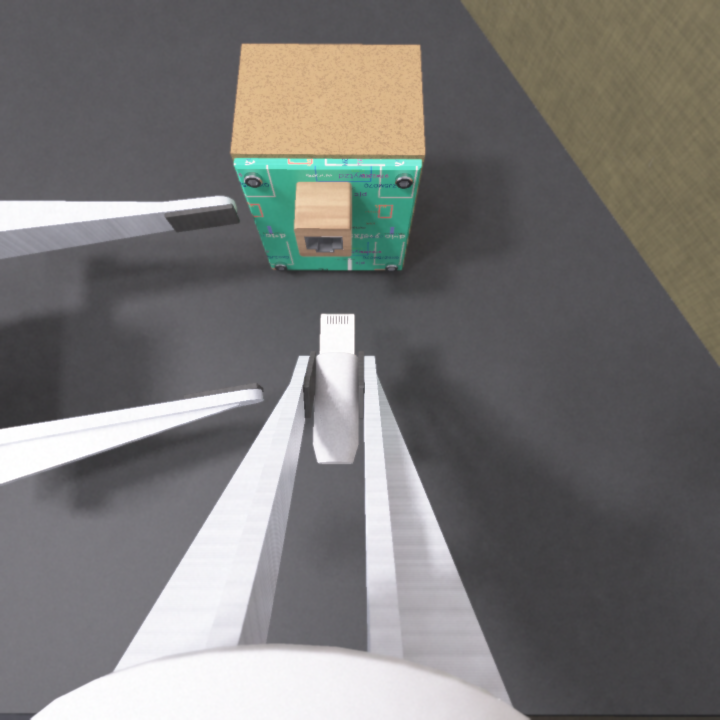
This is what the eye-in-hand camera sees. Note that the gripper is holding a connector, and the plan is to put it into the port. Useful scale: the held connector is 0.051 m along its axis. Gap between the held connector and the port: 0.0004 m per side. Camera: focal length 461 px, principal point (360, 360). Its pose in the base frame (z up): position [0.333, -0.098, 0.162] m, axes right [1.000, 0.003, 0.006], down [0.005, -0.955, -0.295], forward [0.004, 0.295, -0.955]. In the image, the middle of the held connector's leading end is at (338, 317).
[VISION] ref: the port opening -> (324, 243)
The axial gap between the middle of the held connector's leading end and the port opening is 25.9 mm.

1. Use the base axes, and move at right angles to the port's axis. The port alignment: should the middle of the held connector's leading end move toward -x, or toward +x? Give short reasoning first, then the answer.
Move to the right ≈ -5.7 mm, along [1.00, 0.00, -0.06]
Move further from the camera ≈ -7.2 mm, along [-0.06, 0.00, -1.00]
x: -5.7 × 1.0 + -7.2 × -0.06 = -5.3 mm
Answer: -x

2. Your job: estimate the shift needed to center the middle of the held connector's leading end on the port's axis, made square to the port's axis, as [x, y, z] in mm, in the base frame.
[-5.2, 0.0, 7.5]

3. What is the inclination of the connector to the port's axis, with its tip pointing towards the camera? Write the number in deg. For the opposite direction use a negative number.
0

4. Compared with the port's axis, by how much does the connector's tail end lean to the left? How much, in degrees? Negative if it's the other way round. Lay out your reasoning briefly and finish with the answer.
Tip at (338, 317)
50 mm back along its center line: (335, 459)
If it were straight, that would be at (335, 459)
The difference has a component of 0.0 px to the right
At about 3.05 px/mm, that's 0.0 / 3.05 = 0.0 mm
Its tail end leans asin(0.0 / 50) = 0° that way
Answer: 0

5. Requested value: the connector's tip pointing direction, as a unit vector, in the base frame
[0.00, 1.00, 0.00]

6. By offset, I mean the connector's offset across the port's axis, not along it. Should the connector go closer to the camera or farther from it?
Closer

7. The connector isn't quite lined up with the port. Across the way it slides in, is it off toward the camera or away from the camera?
away

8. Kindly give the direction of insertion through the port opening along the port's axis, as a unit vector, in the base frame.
[0.00, 1.00, 0.00]

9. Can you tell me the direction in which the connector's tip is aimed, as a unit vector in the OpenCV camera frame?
[0.00, -0.96, 0.30]

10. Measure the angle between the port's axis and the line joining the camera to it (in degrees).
59

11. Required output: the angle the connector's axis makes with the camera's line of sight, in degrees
68

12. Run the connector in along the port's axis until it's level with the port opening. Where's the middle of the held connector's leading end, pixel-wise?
(339, 253)

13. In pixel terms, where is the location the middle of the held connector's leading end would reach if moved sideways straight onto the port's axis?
(322, 309)
